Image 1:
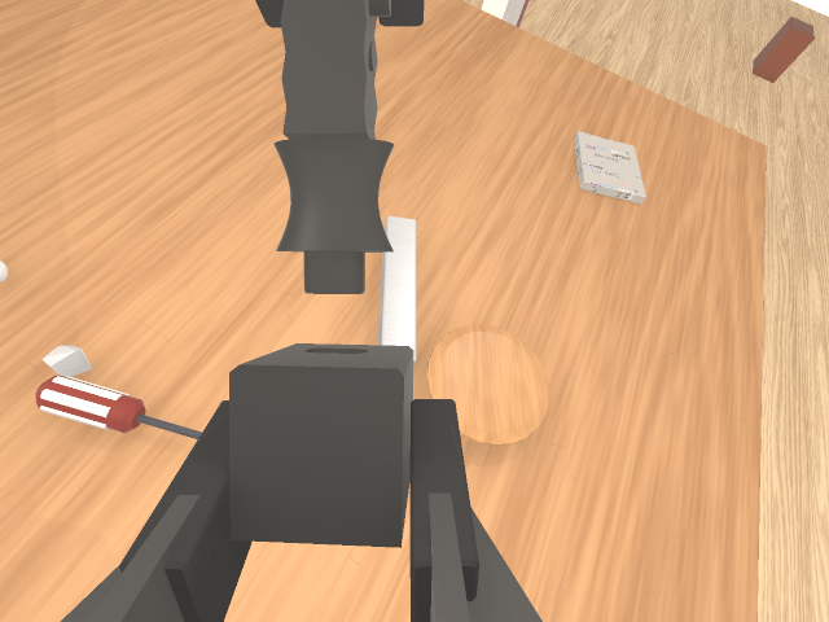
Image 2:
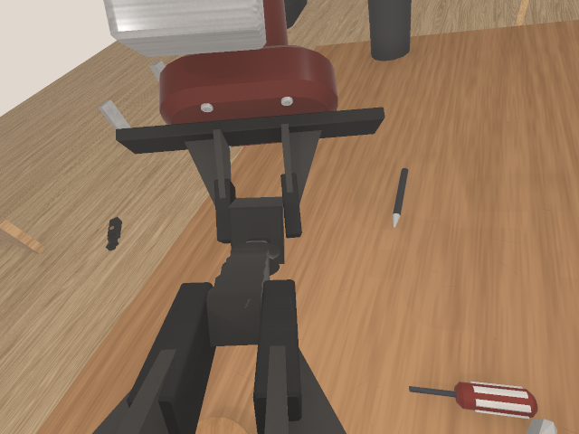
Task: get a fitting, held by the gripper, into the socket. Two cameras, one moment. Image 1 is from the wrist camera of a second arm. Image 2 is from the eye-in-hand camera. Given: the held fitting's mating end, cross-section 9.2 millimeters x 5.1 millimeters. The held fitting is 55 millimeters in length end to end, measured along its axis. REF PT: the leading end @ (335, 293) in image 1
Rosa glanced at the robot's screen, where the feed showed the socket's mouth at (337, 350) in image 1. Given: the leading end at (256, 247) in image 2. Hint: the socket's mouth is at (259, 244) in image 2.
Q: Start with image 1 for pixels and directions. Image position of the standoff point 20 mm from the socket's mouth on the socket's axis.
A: (338, 225)
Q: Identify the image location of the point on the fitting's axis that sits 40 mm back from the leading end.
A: (332, 20)
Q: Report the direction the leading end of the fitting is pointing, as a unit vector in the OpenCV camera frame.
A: [-0.01, 1.00, 0.09]
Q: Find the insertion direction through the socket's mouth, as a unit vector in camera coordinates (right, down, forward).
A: [-0.02, 1.00, 0.04]
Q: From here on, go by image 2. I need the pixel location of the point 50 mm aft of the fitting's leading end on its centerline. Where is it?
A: (237, 311)
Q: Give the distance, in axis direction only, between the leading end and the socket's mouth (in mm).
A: 9.3 mm
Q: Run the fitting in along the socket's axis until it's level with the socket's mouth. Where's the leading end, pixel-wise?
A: (258, 239)
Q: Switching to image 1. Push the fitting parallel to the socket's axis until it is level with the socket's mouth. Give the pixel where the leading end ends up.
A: (334, 352)
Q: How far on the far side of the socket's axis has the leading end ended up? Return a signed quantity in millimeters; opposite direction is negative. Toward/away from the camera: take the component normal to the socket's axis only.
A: -2.2
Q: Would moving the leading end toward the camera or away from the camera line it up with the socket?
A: Away
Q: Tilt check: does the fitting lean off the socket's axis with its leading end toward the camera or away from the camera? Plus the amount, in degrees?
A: Away, 3°
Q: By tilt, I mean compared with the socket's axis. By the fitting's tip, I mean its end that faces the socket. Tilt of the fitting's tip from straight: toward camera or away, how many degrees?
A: Away, 3°
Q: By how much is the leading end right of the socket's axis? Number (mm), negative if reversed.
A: -0.4
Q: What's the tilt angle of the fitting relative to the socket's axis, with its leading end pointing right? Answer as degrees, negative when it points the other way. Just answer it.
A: 1
